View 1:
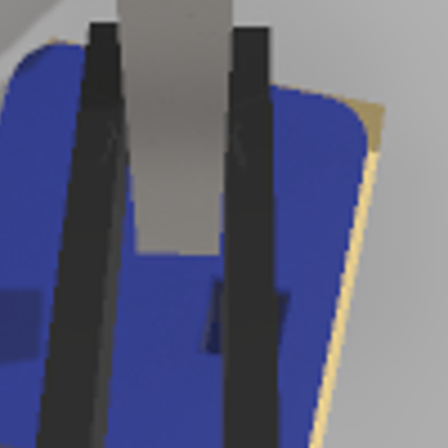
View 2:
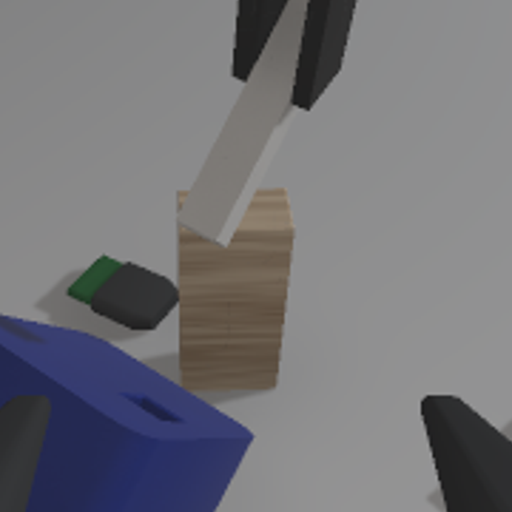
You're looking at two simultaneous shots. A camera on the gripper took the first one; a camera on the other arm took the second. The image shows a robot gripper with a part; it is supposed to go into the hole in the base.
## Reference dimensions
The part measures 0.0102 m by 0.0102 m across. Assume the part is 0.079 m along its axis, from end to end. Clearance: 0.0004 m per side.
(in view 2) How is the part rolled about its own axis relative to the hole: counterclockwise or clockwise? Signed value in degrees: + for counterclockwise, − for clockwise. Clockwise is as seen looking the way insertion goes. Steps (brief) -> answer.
Across its leading end, its midline runs from (182, 227) to (218, 245)
Matched to the hole, that would run from (184, 227) to (216, 244)
So it's rolled about 11° counterclockwise
Final answer: +11
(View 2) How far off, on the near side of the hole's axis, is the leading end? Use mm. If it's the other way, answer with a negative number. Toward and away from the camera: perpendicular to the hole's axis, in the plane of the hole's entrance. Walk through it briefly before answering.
View 2: leading end at (200, 236), hole at (152, 407)
View 1: leading end at (179, 217), hole at (243, 321)
Let g be the gap along the axis, d the offset away from view 2's camera, and s the offset to the right in view 2
s ≈ -7.9 mm
In view 2 it looks 37.1 mm out along the axis: 0.98 g + 0.2 d = 37.1
In view 1 it looks 12.2 mm out along the axis: 0.26 g + 0.9 d + 0.34 s = 12.2
Solving: g = 36.6 mm, d = 6.0 mm
Final answer: -6.0
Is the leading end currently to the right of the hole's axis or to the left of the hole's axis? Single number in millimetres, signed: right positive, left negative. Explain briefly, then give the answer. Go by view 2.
Leading end at (200, 236), hole at (152, 407)
Gap along the axis ≈ 36.7 mm
Pushed straight in, it lands at (122, 385)
Its miss has a component of 36.8 px left
Scale that way ≈ 4.67 px/mm
Offset = 36.8 / 4.67 = 7.9 mm
Final answer: -7.9
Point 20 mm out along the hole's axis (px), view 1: (247, 282)
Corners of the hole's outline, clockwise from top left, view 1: (214, 278), (287, 293), (272, 364), (198, 349)
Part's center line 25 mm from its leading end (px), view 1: (178, 147)
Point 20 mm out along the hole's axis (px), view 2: (196, 323)
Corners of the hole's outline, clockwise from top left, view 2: (120, 393), (145, 395), (184, 420), (161, 420)
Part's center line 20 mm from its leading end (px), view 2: (242, 154)
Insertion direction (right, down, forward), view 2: [-0.46, 0.89, 0.01]
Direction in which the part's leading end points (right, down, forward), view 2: [-0.46, 0.89, 0.01]
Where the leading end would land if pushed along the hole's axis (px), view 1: (180, 296)
